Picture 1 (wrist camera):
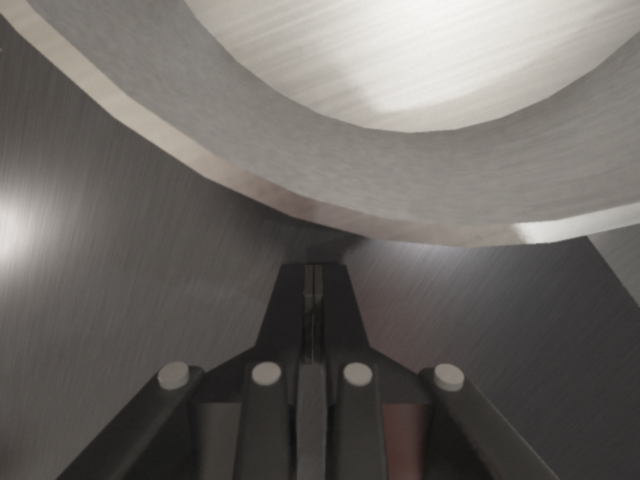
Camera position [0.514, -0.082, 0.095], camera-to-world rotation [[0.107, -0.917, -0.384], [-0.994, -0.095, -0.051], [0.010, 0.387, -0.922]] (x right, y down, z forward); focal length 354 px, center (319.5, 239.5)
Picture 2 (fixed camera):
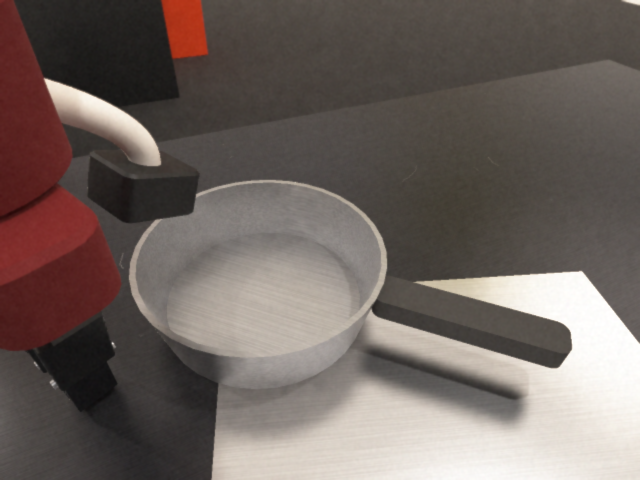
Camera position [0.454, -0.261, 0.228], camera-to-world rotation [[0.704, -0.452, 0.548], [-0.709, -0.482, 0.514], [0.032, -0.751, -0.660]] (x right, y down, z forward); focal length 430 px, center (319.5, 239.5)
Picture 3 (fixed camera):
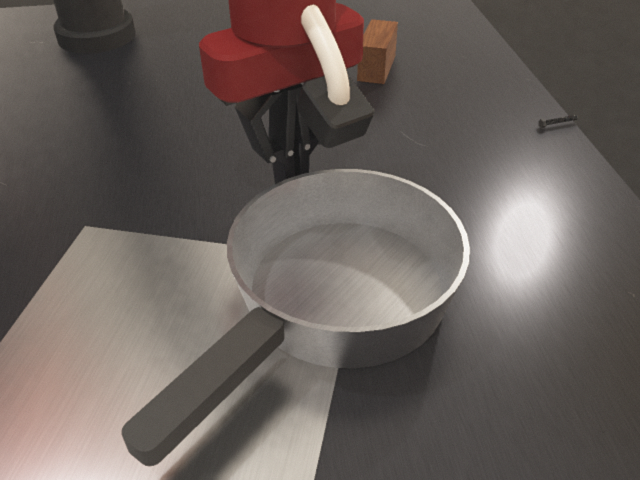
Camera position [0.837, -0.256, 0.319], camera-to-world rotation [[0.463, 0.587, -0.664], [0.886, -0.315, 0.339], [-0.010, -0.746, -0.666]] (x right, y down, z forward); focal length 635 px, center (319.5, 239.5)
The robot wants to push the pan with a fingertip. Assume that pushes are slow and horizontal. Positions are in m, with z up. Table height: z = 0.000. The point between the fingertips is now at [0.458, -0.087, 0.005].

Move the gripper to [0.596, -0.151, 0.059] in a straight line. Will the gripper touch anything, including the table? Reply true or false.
true
